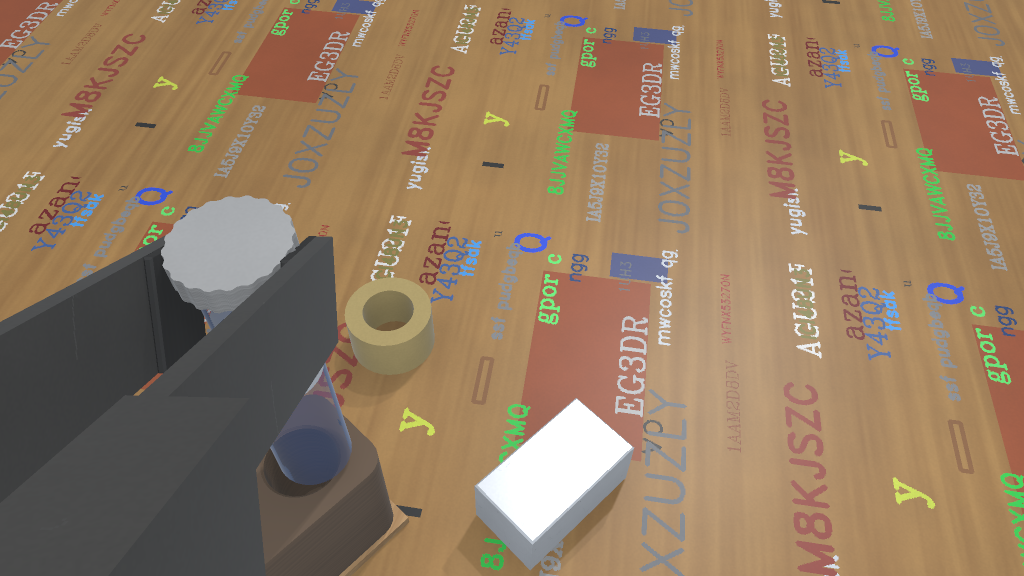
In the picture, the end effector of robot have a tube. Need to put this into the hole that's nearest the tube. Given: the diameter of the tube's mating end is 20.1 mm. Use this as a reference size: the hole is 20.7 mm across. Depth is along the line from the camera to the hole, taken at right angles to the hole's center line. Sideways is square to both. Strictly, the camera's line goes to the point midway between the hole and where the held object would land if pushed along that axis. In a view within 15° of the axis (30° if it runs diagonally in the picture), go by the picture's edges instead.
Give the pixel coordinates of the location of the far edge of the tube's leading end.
(305, 427)

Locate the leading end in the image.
(315, 452)

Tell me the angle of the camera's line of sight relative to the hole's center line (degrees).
30 deg

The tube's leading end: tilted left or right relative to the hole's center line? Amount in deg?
Right, 1 deg

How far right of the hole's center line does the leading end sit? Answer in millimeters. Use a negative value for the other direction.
4.4

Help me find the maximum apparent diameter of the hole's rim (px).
78 px

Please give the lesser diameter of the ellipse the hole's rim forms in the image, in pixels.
64 px

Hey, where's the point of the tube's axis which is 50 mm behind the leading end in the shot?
(273, 349)

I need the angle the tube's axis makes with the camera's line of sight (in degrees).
30 deg

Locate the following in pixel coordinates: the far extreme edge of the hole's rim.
(289, 430)

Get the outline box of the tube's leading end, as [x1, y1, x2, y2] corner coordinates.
[282, 424, 348, 482]

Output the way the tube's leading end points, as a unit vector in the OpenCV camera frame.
[0.00, 0.63, 0.77]

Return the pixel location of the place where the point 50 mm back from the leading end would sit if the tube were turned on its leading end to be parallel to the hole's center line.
(275, 350)

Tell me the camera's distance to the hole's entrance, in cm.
23.0 cm

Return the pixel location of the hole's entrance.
(300, 460)

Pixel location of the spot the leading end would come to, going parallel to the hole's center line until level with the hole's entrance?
(316, 455)

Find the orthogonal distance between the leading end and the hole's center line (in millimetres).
4.5 mm
